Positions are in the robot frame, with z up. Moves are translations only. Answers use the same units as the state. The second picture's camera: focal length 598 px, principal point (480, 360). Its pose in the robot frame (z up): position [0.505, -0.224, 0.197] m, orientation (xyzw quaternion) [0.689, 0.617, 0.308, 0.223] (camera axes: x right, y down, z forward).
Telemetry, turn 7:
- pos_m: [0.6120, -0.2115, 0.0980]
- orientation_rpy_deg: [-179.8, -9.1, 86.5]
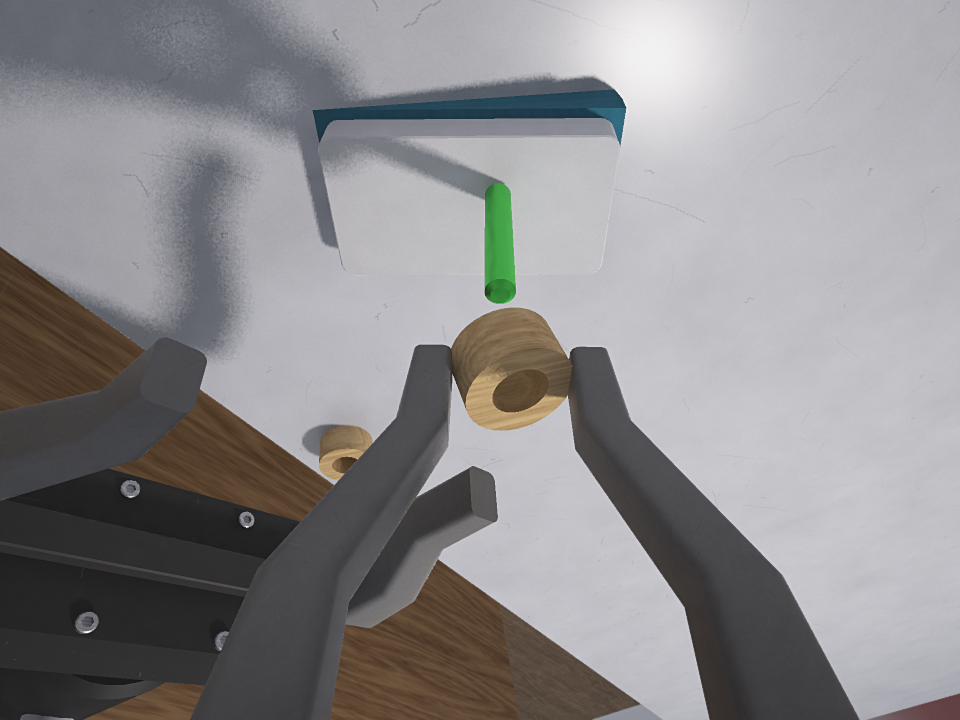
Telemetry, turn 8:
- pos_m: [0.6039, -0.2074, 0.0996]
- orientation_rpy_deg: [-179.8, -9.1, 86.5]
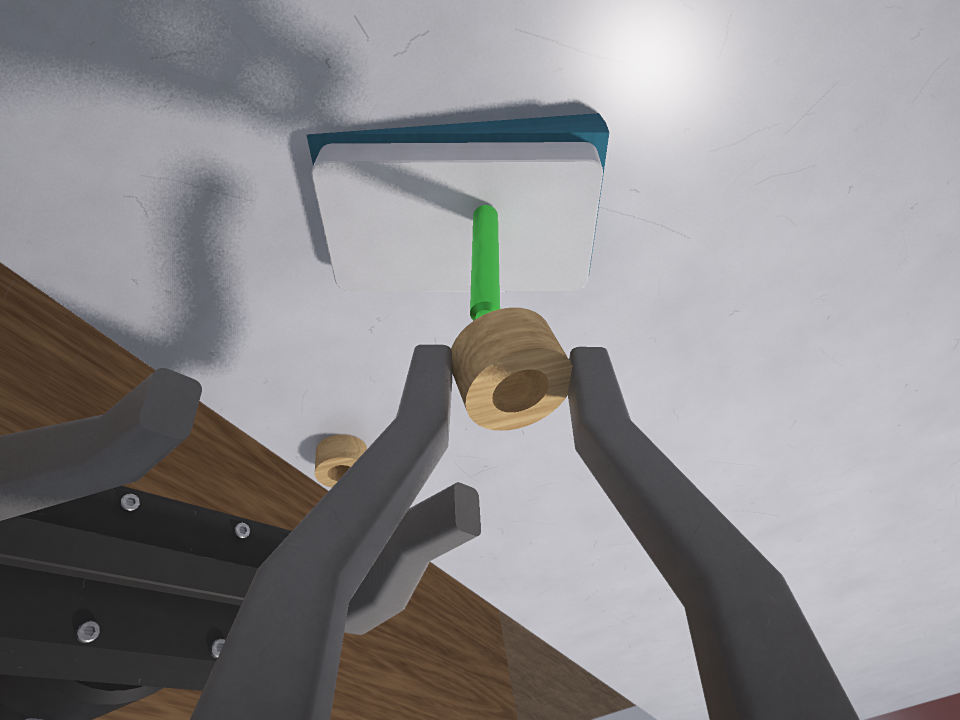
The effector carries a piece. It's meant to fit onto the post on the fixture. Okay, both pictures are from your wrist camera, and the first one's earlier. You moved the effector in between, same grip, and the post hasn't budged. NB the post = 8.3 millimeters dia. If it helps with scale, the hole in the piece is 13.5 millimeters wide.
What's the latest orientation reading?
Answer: [-179.8, -9.1, 86.5]
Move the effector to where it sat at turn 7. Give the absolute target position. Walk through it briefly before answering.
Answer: Now at [0.6039, -0.2074, 0.0996]
Move by [0.0081, -0.0041, -0.0016]
x: 0.6039 + 0.0081 = 0.6120
y: -0.2074 - 0.0041 = -0.2115
z: 0.0996 - 0.0016 = 0.0980
Answer: [0.6120, -0.2115, 0.0980]
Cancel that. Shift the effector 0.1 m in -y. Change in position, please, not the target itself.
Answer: [0.0000, -0.1000, 0.0000]
